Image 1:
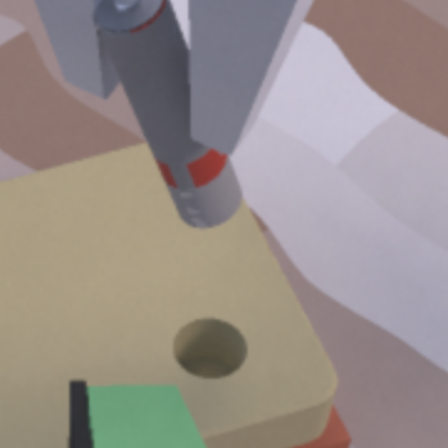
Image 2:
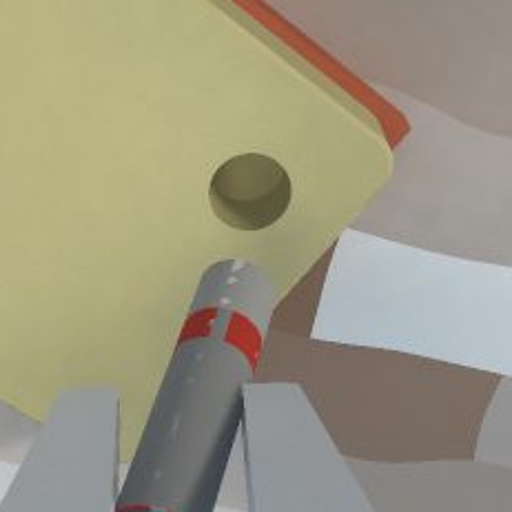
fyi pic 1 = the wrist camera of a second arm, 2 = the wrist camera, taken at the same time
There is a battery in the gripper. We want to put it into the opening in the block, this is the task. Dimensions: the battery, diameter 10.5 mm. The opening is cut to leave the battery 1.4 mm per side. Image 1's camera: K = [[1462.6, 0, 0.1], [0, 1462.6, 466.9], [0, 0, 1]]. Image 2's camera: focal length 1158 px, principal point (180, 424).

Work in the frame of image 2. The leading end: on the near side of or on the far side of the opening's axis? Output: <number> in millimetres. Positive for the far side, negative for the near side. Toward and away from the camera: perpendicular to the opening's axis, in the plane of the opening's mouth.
-2
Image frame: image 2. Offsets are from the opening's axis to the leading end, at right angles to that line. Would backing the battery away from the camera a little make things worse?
No
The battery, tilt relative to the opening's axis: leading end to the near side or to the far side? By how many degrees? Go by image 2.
9 deg to the near side
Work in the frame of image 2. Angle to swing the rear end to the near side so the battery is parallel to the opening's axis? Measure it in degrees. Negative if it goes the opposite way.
9
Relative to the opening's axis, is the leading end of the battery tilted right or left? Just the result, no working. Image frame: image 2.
right
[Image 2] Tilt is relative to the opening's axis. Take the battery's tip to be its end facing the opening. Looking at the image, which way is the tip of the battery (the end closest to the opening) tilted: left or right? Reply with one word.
right
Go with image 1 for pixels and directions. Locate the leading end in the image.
(210, 202)
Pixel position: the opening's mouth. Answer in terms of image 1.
(209, 348)
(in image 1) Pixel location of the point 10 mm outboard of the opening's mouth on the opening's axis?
(214, 314)
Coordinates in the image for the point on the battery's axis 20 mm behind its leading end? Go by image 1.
(176, 120)
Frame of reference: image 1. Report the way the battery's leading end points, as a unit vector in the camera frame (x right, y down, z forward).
[0.36, 0.46, 0.81]
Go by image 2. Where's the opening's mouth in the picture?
(250, 192)
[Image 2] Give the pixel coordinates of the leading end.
(238, 289)
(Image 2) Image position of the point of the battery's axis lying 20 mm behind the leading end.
(204, 390)
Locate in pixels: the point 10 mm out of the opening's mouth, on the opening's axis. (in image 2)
(254, 218)
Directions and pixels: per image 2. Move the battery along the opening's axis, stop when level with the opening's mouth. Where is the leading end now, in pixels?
(225, 186)
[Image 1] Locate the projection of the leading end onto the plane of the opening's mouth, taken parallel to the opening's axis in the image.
(194, 334)
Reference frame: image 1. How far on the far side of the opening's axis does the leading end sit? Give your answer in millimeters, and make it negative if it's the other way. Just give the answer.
3
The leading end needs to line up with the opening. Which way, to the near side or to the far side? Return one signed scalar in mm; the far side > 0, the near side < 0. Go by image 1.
-3
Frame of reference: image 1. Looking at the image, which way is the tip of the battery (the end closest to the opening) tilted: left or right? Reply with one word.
right
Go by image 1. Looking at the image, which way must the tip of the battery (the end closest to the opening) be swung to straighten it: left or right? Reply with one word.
left
